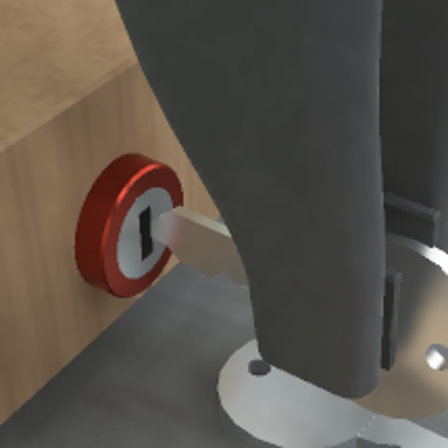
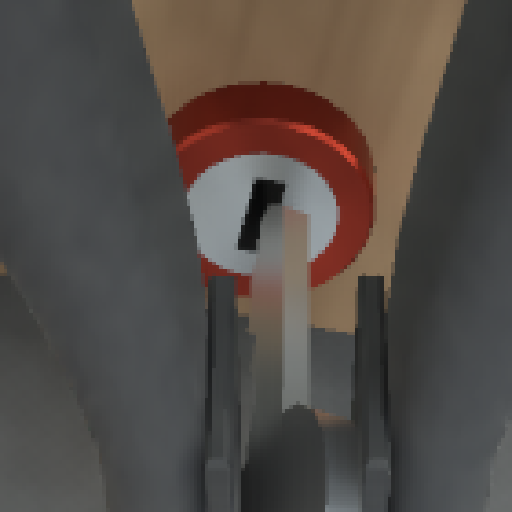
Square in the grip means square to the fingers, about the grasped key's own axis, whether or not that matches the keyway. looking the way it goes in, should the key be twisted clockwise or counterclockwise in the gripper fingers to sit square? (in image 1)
counterclockwise
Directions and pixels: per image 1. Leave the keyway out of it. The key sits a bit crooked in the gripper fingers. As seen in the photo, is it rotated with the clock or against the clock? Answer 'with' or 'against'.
with
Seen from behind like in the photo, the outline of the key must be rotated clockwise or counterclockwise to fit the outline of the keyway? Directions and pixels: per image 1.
counterclockwise
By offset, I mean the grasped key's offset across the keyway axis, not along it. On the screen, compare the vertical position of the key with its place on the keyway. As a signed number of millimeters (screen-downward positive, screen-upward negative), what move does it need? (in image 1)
+1.6 mm
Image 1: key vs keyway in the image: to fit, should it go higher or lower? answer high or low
low
